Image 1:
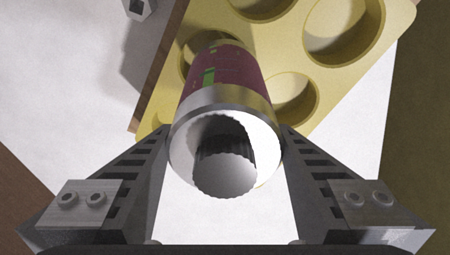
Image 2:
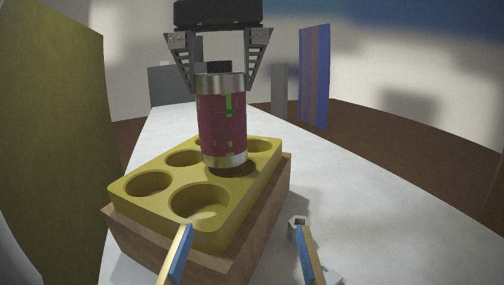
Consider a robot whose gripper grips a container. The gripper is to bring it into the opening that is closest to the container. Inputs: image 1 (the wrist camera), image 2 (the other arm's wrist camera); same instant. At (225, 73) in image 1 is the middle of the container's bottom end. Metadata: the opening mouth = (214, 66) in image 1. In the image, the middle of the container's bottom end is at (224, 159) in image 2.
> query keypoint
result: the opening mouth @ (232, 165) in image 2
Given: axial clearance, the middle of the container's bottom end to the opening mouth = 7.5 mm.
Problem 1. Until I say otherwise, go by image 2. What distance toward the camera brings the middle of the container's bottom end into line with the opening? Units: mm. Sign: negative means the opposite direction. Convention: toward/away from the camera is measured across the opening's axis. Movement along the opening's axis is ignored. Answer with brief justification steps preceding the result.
Image 2: leading end at (224, 159), opening at (232, 165)
Image 1: leading end at (225, 73), opening at (214, 66)
Let g be the gap along the axis, d the offset away from image 2's camera, and s the offset to the right in image 2
s ≈ -8.6 mm
In image 2 it looks 7.7 mm out along the axis: 0.89 g + 0.45 d + 0.01 s = 7.7
In image 1 it looks 3.8 mm out along the axis: 0.35 g + 0.93 d + 0.12 s = 3.8
Solving: g = 7.6 mm, d = 2.4 mm
Answer: 2.4

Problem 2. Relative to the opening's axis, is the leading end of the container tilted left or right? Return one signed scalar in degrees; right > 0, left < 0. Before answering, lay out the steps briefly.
Leading end at (224, 159)
50 mm back along its center line: (221, 116)
If it were straight, that would be at (221, 116)
The difference has a component of 0.0 px right
At about 0.93 px/mm, that's 0.0 / 0.93 = 0.0 mm
Its rear end leans asin(0.0 / 50) = 0° that way
Answer: 0
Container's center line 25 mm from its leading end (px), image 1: (225, 87)
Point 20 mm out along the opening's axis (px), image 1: (213, 76)
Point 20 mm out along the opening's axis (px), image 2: (231, 149)
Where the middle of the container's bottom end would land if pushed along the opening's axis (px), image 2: (225, 164)
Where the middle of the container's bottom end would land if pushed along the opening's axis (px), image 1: (225, 69)
